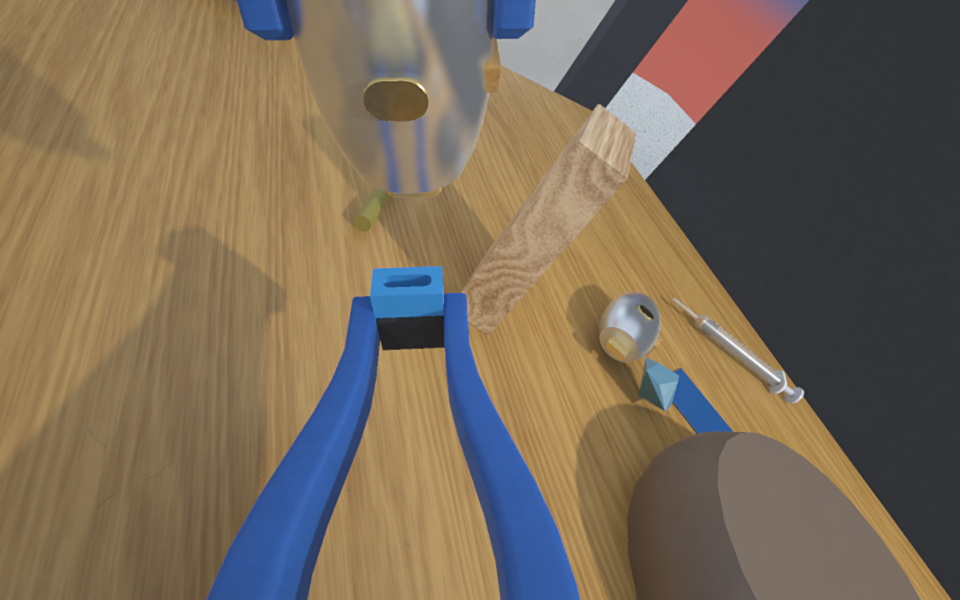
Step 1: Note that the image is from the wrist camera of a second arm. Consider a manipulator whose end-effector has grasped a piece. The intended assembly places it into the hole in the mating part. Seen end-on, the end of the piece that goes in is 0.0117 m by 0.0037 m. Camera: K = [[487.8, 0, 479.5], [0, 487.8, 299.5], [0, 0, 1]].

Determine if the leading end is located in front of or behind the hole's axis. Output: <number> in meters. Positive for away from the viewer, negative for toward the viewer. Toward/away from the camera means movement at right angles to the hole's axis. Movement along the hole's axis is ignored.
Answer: 0.0056

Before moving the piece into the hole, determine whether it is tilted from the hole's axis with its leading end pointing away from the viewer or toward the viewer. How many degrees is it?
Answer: Away, 6 deg

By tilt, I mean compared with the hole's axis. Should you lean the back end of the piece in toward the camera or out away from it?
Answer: away

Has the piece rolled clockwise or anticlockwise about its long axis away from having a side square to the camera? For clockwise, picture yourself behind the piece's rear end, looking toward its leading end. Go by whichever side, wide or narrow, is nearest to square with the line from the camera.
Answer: Clockwise

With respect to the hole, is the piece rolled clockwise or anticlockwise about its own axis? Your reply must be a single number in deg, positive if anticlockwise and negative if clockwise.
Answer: 0

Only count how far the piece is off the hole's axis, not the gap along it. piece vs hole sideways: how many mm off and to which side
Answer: 4.1 mm, right

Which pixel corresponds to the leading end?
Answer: (414, 191)

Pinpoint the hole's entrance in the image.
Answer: (407, 280)

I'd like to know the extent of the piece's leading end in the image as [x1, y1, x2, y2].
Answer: [389, 185, 439, 197]

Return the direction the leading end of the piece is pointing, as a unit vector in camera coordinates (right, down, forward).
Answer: [-0.02, 0.57, 0.82]

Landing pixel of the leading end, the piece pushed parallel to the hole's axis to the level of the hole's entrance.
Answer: (421, 262)
